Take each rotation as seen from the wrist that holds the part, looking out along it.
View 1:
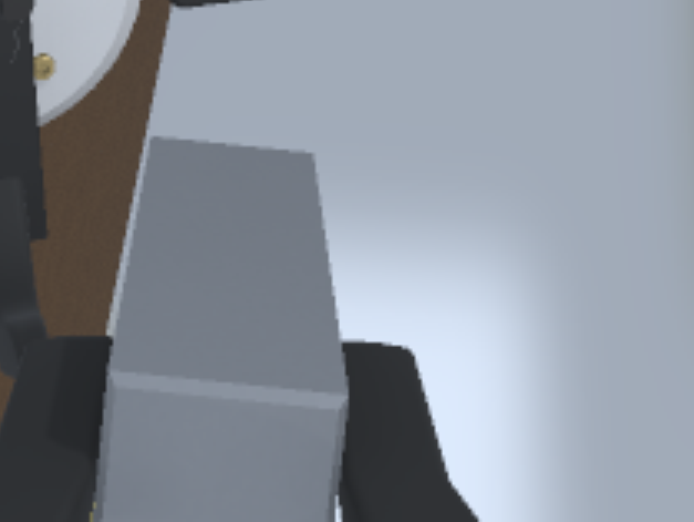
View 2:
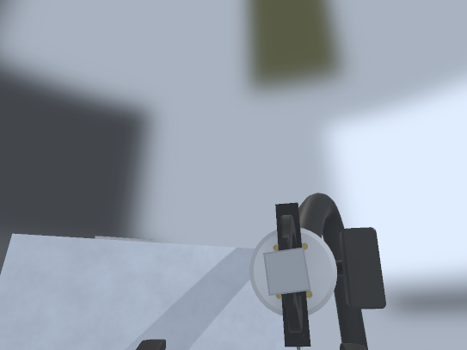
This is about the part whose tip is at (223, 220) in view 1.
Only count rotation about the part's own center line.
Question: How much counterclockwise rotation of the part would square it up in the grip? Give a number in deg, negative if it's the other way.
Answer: 5
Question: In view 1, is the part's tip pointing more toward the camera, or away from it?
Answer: Away
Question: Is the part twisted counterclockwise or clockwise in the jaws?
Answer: Clockwise
